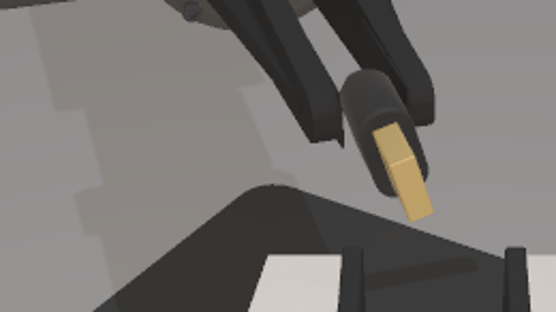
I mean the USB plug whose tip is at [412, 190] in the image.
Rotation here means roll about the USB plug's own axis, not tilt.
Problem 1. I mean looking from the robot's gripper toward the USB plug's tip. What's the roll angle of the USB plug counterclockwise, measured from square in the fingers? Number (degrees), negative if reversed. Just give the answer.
-17
